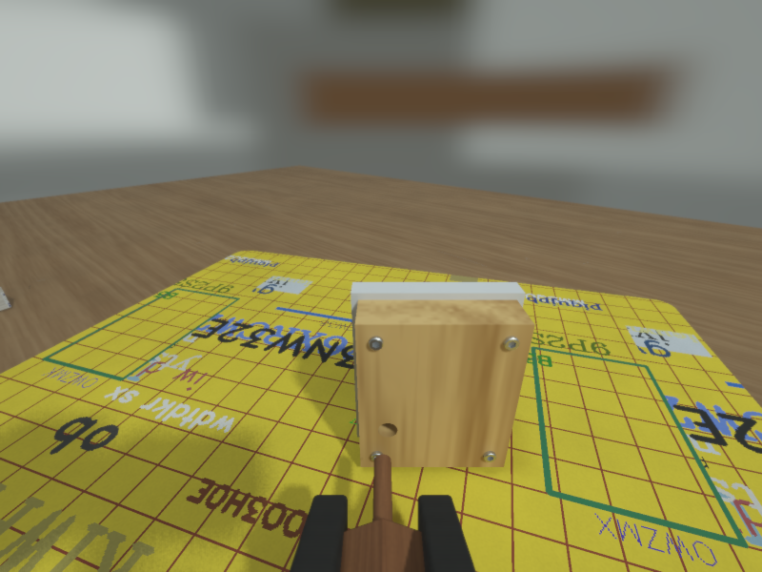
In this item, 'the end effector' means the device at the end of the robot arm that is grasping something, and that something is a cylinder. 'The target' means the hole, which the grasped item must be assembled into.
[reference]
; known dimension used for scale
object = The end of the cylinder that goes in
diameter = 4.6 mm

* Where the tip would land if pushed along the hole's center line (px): (382, 421)
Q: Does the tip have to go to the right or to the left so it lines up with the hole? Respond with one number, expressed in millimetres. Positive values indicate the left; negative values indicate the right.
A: -1.6
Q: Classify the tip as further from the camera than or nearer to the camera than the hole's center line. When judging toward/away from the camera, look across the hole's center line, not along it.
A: Nearer
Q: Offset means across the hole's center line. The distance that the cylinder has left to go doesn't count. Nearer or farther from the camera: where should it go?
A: farther
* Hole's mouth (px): (387, 430)
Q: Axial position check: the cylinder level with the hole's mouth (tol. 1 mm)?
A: No
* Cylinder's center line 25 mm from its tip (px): (382, 567)
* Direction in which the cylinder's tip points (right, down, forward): [0.00, -0.45, 0.89]
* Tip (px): (382, 460)
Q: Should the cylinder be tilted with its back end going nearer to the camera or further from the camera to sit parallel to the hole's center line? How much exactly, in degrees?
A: Nearer, 1.0 degrees
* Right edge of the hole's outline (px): (397, 430)
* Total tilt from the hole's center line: 1.0 degrees
